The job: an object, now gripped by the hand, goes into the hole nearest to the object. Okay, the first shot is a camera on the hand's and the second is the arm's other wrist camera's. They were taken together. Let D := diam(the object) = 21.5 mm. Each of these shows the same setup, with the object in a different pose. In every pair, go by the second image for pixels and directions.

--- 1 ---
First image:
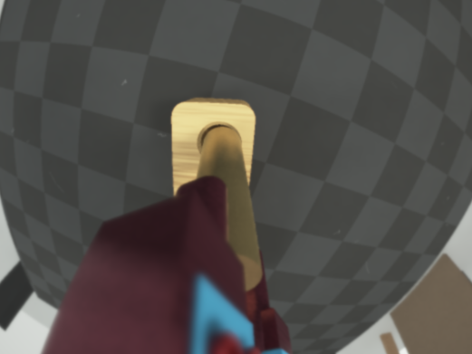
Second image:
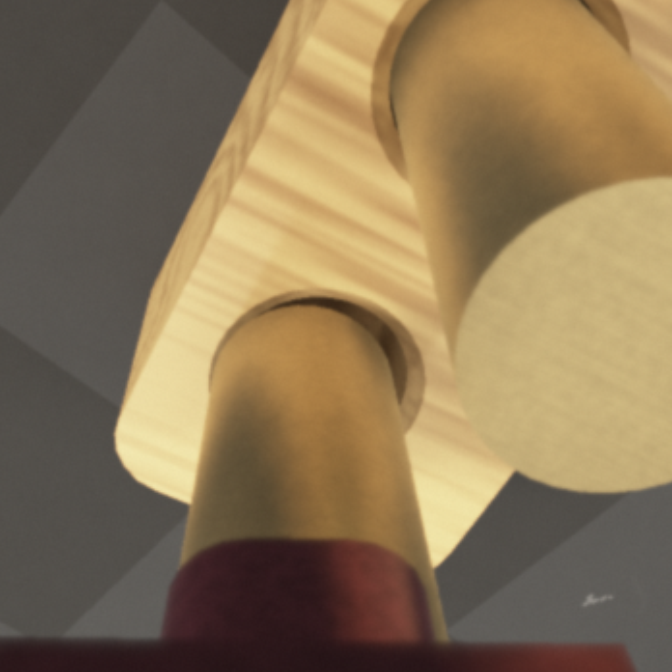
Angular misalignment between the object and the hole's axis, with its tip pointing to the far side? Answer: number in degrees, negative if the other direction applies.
8.1
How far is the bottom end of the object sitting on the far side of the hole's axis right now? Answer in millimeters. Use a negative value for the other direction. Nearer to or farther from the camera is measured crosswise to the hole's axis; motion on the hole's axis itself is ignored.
-0.8
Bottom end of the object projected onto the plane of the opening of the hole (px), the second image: (302, 381)

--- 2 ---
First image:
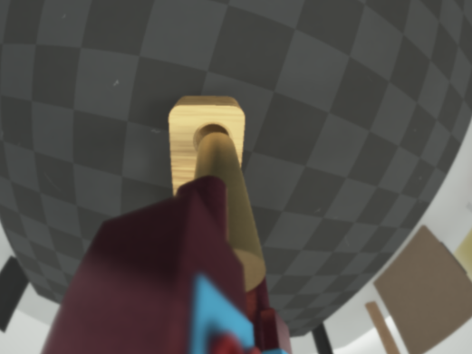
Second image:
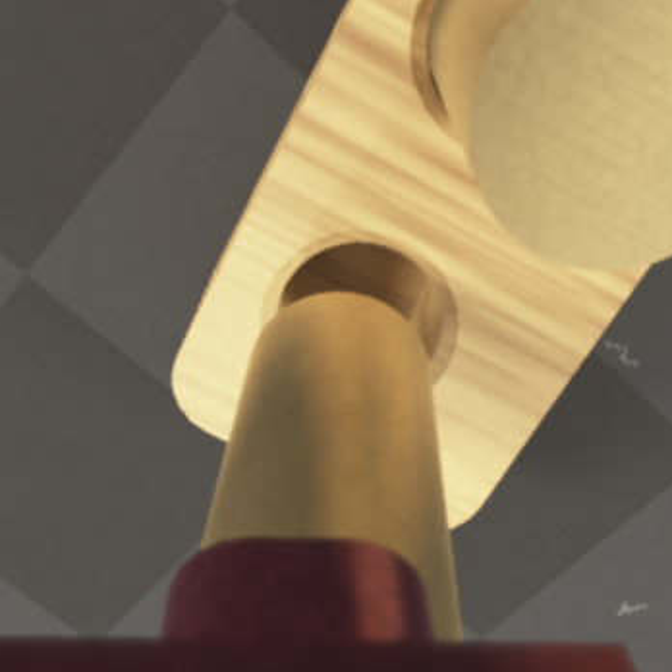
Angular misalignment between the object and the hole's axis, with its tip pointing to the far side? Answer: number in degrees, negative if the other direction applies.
-1.4
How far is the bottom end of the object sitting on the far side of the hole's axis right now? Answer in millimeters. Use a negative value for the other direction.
0.0
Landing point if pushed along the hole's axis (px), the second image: (341, 328)

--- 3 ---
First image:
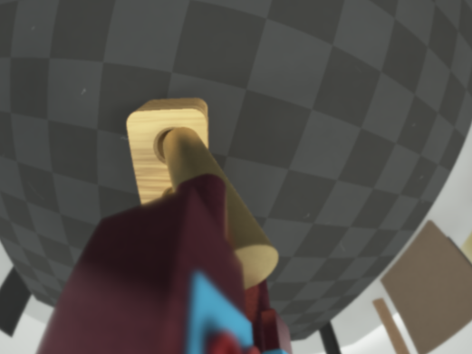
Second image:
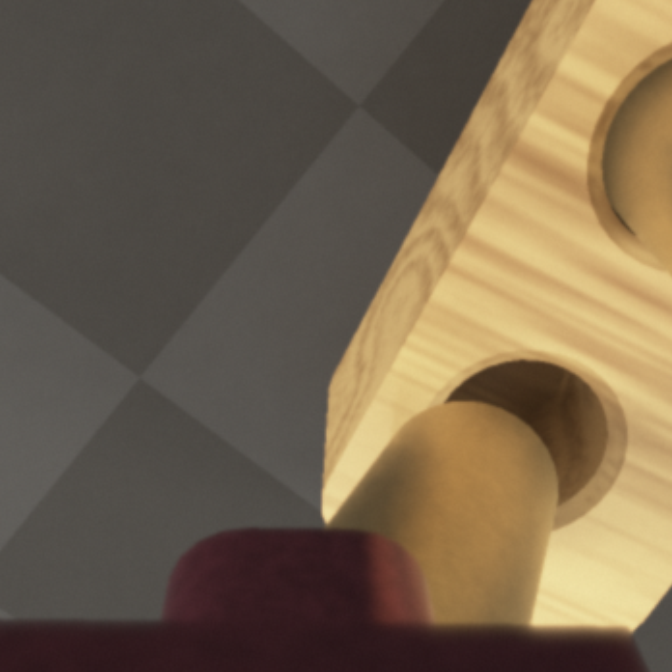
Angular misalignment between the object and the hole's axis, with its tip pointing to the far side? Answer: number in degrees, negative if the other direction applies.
12.3
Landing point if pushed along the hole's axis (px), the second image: (460, 458)
